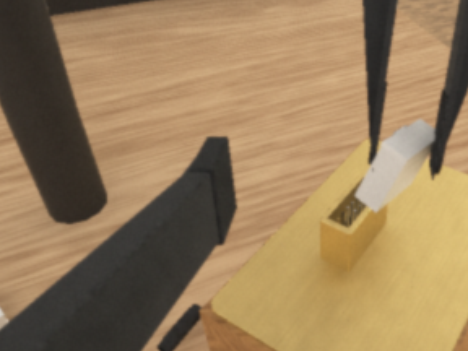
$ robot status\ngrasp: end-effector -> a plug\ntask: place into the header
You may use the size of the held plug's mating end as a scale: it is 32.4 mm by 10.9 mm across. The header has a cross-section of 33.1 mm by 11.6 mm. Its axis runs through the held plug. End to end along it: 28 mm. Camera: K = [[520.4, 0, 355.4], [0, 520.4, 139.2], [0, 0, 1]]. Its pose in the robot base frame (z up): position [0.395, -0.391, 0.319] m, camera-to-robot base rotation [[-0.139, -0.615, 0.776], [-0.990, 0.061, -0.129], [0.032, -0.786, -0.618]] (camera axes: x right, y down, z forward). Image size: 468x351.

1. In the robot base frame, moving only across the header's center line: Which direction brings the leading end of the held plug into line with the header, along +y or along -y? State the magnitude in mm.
+y, 8 mm
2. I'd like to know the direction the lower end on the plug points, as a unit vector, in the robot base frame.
[-0.03, 0.37, -0.93]
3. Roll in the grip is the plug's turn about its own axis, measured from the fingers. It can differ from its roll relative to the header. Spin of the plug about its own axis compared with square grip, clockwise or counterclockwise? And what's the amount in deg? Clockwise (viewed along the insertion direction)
Clockwise, 26 degrees
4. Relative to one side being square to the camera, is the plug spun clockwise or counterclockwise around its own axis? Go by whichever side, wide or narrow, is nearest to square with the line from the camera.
Clockwise
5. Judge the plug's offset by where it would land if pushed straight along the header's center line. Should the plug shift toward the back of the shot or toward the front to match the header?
Toward the back
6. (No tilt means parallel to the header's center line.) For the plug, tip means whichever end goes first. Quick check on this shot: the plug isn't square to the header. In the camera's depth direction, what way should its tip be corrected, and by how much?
Away from the camera, 6°
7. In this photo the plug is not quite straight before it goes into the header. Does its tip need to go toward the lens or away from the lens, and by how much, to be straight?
Away from the lens, 6°
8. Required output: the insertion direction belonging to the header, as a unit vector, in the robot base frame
[0.00, 0.00, -1.00]
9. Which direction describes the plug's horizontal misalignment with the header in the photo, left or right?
Right
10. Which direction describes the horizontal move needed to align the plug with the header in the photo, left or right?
Left
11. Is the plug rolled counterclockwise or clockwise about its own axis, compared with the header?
Clockwise
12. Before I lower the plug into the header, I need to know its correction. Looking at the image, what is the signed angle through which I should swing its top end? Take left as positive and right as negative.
21°
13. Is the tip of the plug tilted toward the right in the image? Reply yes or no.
no
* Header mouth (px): (356, 201)
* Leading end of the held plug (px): (384, 189)
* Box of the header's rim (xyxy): [326, 177, 383, 228]
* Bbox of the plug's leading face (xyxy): [354, 169, 411, 213]
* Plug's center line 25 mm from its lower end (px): (411, 143)
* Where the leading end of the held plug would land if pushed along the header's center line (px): (380, 233)
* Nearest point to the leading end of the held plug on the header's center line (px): (358, 158)
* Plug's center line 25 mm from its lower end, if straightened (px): (388, 142)
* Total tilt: 22 degrees
